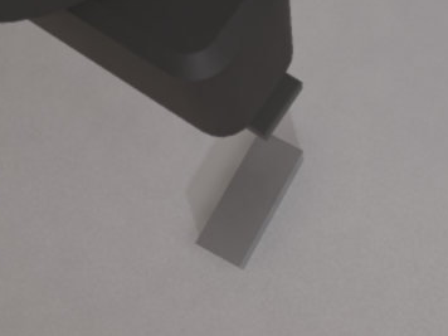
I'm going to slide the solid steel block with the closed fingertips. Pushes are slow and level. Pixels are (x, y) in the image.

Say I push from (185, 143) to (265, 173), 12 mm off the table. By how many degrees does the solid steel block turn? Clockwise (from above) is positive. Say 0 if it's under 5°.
38
